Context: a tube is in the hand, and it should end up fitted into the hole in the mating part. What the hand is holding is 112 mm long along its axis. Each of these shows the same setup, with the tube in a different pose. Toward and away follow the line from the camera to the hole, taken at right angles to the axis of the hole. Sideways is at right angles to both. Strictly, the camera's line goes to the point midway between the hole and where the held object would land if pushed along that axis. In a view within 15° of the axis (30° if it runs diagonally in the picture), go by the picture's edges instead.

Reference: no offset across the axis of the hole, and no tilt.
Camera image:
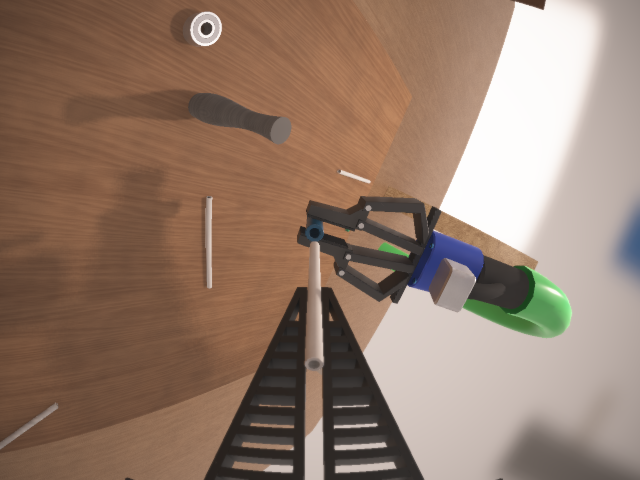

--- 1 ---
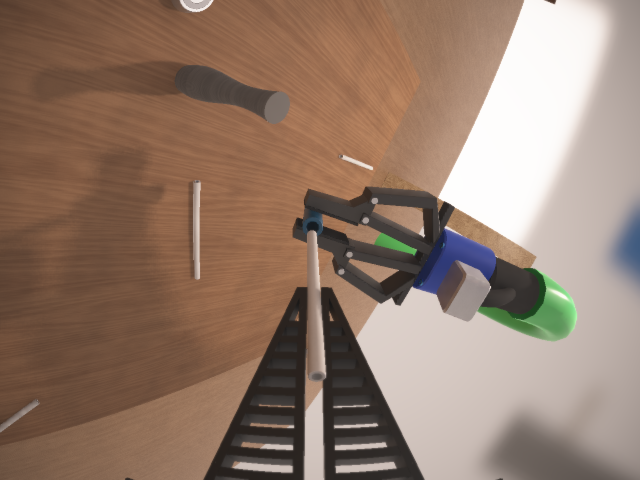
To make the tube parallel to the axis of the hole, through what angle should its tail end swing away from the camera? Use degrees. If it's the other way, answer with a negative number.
-4
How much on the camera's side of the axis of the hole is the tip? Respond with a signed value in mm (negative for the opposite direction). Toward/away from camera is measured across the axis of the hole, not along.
-4.4
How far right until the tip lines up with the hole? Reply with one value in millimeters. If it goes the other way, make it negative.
0.4
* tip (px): (311, 234)
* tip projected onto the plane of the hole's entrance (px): (311, 233)
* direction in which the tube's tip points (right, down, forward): [-0.04, -0.44, 0.90]

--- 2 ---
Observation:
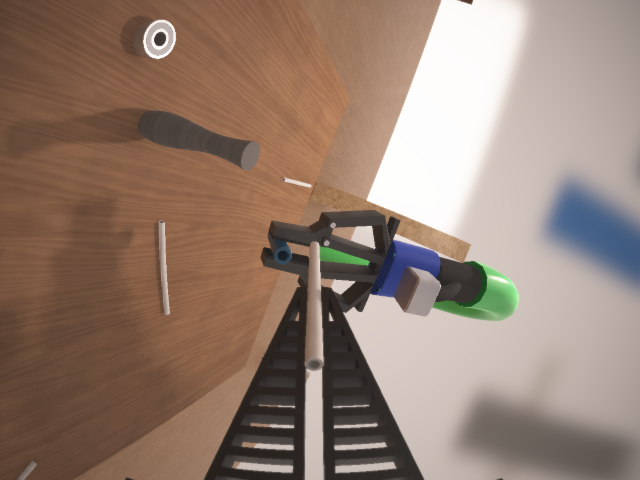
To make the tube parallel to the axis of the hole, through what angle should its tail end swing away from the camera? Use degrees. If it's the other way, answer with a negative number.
7
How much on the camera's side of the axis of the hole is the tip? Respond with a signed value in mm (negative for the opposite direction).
5.4
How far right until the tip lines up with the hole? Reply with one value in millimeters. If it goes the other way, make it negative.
-22.3
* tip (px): (314, 245)
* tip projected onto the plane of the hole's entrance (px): (307, 235)
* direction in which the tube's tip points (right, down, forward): [-0.01, -0.33, 0.94]

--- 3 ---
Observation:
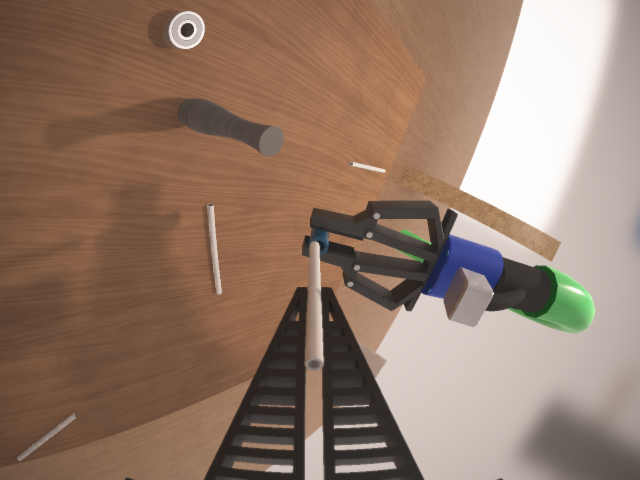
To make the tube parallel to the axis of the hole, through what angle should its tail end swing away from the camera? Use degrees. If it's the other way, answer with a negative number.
4
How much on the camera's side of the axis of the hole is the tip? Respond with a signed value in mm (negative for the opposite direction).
3.7
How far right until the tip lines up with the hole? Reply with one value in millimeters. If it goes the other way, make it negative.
2.6
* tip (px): (314, 245)
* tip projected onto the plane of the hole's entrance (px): (315, 240)
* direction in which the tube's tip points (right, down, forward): [-0.01, -0.33, 0.94]

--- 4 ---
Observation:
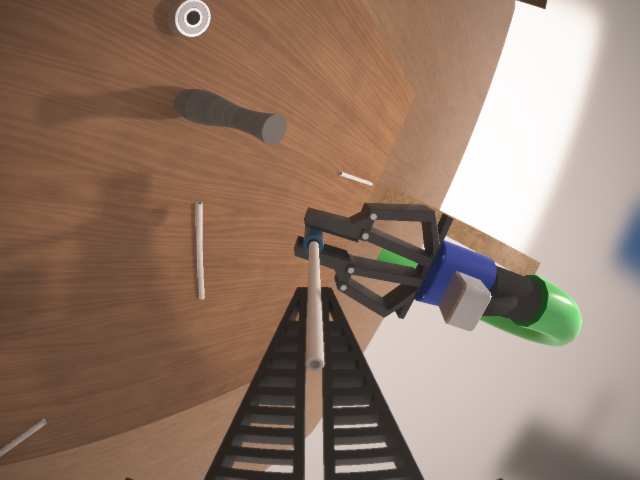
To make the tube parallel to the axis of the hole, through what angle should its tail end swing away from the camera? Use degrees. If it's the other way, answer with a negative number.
0
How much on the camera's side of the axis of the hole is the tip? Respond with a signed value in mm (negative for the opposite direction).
0.0
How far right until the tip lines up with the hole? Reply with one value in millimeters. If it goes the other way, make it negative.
-0.3
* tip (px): (313, 245)
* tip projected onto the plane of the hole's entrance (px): (313, 245)
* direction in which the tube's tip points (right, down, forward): [-0.02, -0.33, 0.94]

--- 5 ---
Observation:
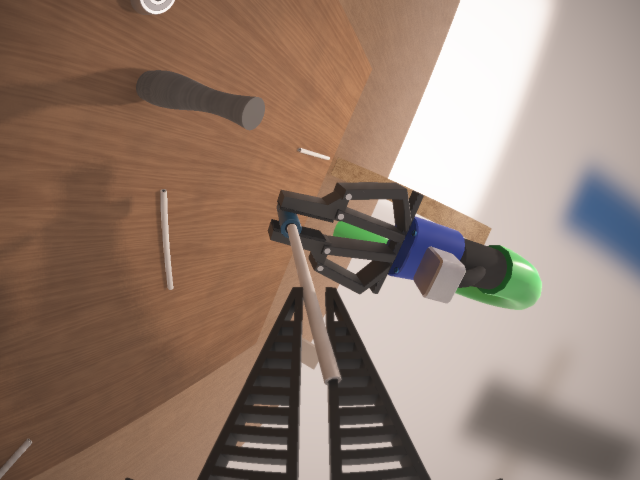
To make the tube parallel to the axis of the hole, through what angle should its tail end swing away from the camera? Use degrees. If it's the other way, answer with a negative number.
-7
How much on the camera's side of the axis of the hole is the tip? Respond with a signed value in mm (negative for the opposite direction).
1.8
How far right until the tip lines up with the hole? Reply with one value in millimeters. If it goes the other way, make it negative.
-0.6
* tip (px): (291, 228)
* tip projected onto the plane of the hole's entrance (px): (291, 226)
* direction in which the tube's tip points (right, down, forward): [-0.20, -0.51, 0.84]

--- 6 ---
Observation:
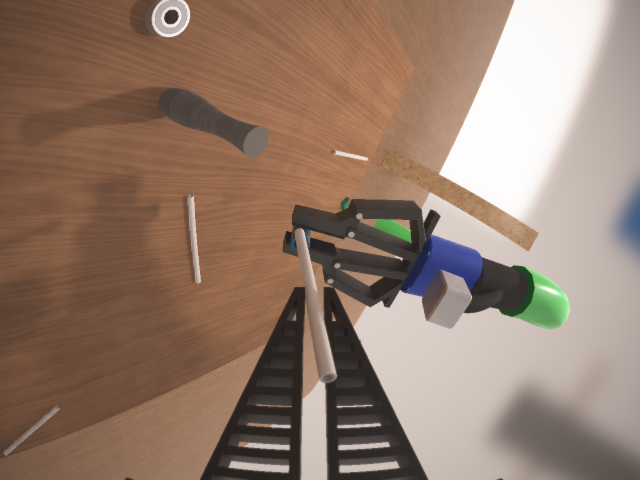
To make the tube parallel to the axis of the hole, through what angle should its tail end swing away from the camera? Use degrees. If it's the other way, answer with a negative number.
0
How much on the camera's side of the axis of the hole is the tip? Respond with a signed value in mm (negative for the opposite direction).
12.7
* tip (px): (299, 232)
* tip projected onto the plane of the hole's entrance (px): (299, 228)
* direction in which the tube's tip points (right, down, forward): [-0.14, -0.47, 0.87]

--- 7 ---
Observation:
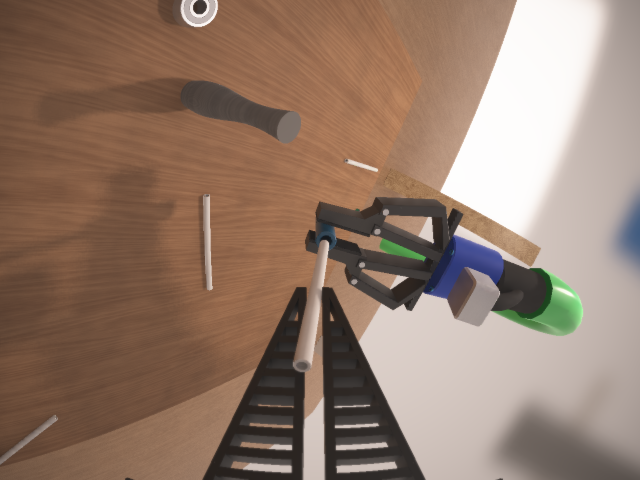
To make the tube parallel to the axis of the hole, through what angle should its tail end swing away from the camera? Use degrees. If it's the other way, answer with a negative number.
3
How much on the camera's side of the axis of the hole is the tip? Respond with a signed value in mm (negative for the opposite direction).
-1.4
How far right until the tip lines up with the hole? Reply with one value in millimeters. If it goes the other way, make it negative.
1.2
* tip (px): (324, 244)
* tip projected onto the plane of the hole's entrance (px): (324, 243)
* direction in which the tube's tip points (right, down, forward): [0.08, -0.34, 0.94]
